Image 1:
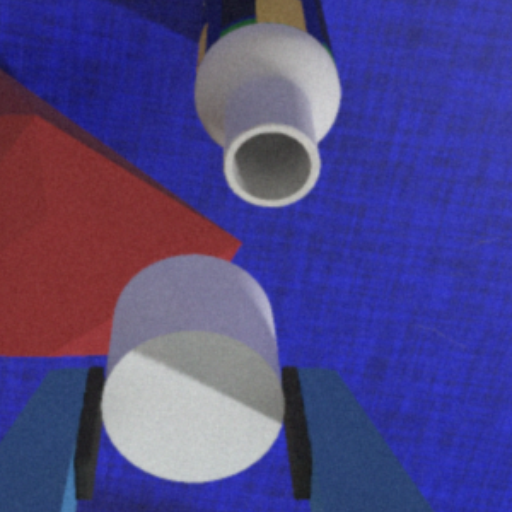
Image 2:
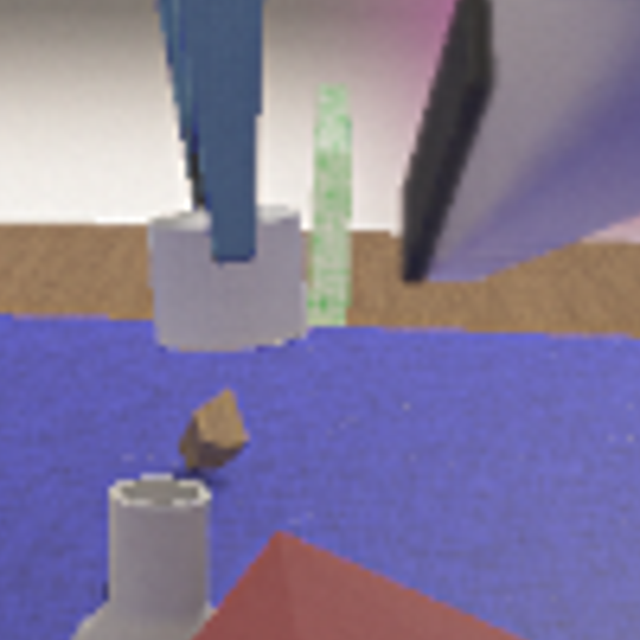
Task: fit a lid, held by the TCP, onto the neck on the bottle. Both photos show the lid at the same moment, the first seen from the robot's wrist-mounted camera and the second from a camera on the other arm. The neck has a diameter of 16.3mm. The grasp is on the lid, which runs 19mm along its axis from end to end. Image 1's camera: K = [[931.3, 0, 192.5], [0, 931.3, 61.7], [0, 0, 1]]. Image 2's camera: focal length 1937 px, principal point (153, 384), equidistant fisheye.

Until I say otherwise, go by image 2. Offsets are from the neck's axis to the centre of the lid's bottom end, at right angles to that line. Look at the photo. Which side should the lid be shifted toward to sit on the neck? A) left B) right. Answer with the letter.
A

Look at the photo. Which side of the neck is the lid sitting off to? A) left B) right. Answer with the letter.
B

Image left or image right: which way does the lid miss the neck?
Image right

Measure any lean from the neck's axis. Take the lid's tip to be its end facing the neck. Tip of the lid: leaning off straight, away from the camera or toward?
Toward

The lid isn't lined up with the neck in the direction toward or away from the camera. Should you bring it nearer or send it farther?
Farther

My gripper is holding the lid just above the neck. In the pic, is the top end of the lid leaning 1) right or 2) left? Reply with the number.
2

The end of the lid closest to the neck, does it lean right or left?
It leans right.

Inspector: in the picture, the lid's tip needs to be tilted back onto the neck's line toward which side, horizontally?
Left
